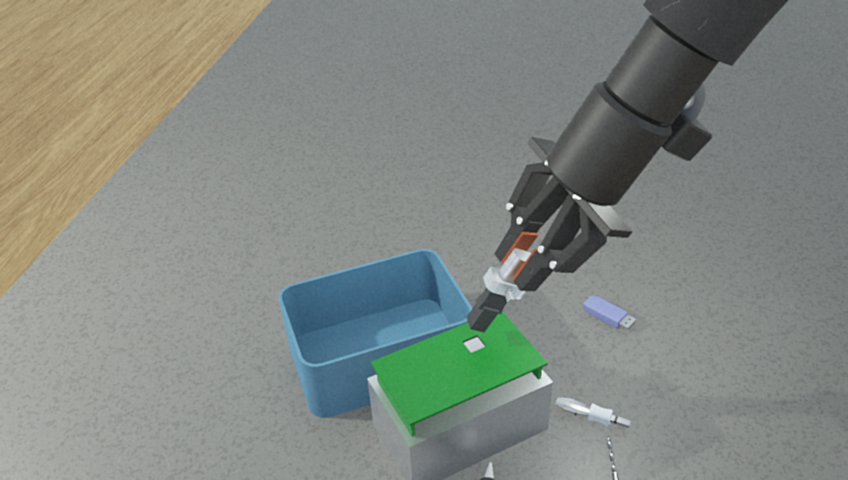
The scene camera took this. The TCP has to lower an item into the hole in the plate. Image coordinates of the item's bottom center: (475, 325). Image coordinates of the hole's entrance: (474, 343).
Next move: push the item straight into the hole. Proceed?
Not yet. Tilt the item's tail end 29 degrees left and 5 degrees closer to the camera, pivoting on its bottom. Roll it 18 degrees counterclockwise, as seen from its tail end. Move the item 0.6 mm left and 6.0 mm closer to the camera. Then slide it straight in.
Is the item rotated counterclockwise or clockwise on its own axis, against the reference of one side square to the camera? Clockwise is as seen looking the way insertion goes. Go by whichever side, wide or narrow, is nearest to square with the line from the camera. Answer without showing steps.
counterclockwise
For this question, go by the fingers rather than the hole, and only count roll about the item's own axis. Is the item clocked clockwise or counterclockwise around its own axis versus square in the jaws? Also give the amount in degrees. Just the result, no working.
clockwise, 18 degrees
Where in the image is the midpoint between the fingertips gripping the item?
(514, 272)
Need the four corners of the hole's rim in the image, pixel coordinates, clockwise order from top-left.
(462, 341), (477, 334), (486, 345), (471, 352)
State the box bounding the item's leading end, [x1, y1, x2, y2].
[466, 317, 483, 332]
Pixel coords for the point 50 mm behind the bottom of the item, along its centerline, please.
(509, 278)
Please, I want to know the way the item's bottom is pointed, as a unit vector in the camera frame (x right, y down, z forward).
[-0.45, 0.73, 0.51]
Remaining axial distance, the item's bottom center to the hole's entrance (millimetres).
13.5 mm
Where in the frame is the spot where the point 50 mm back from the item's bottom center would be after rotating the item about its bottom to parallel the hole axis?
(475, 274)
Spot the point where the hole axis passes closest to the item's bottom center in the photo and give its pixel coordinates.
(474, 330)
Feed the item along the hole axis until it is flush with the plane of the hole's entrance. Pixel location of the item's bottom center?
(475, 337)
